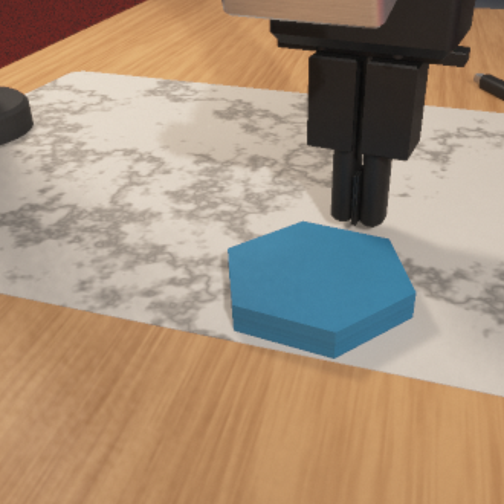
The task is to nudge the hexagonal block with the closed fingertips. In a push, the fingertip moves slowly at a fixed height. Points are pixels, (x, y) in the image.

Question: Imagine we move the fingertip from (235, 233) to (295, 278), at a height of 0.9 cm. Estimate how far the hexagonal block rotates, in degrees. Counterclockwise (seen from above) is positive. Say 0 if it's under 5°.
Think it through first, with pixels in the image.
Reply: In the image, it goes mostly right.
The center of mass is at (316, 281).
The push's line passes below the center of mass.
Pushing right, below the center of mass, turns it counterclockwise.
Answer: 15
